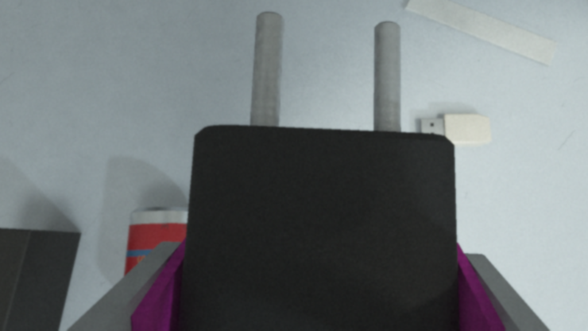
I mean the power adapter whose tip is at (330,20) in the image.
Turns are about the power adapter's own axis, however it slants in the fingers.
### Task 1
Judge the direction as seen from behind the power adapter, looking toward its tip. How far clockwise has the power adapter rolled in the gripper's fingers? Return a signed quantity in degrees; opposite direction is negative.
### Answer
6
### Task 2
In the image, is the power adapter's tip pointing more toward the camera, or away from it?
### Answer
Away
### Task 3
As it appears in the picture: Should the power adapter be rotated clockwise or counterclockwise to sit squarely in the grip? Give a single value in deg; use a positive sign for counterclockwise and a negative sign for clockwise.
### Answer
6
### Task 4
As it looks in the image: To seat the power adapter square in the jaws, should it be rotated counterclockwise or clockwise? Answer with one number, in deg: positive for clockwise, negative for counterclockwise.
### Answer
-6
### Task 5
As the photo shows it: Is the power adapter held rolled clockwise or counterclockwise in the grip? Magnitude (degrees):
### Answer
6° clockwise
